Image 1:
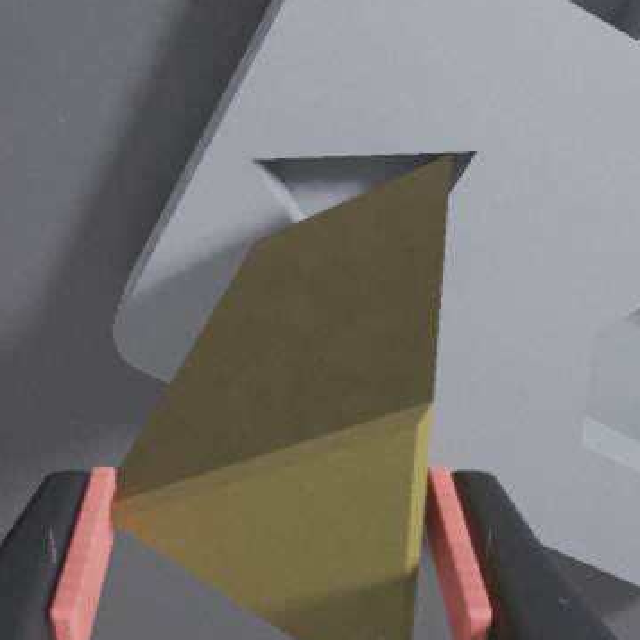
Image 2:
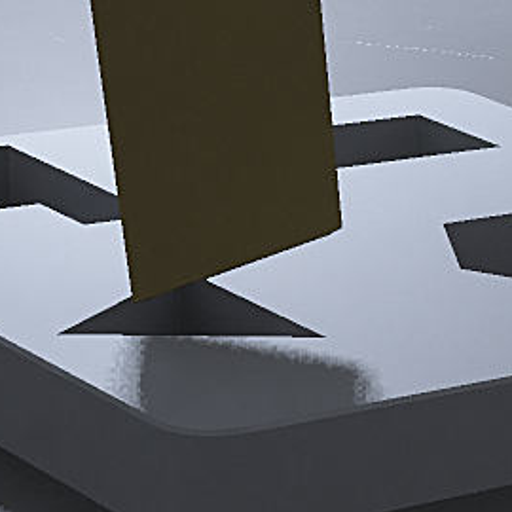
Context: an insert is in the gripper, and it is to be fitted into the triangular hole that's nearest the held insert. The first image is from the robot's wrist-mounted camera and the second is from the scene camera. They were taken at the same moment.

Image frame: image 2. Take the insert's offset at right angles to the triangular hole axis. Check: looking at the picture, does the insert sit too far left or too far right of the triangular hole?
Too far right
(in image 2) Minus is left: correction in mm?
-2 mm
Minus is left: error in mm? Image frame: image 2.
2 mm
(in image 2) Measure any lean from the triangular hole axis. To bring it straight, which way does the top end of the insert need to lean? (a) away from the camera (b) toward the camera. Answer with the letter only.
a
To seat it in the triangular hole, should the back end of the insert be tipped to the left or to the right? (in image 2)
right
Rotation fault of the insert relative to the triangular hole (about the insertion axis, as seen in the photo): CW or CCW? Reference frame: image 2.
CCW
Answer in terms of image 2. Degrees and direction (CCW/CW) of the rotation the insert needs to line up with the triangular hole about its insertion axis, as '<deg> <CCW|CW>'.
28 CW
